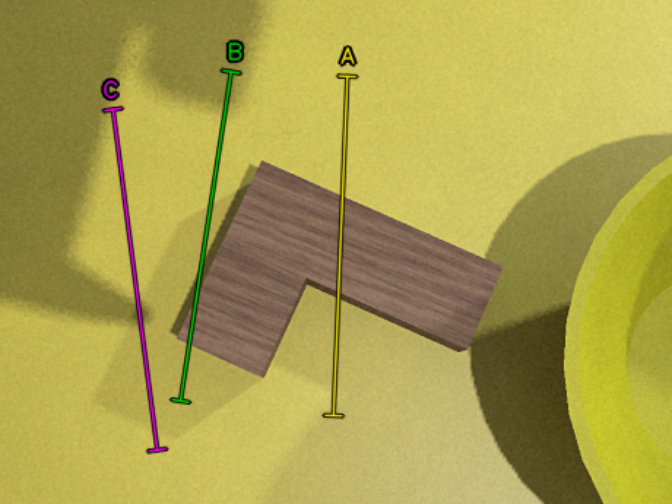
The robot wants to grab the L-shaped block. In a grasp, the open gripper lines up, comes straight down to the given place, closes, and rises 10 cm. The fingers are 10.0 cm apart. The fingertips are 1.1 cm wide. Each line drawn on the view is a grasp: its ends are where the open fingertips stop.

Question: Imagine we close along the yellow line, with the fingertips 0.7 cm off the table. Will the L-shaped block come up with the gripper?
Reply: Yes
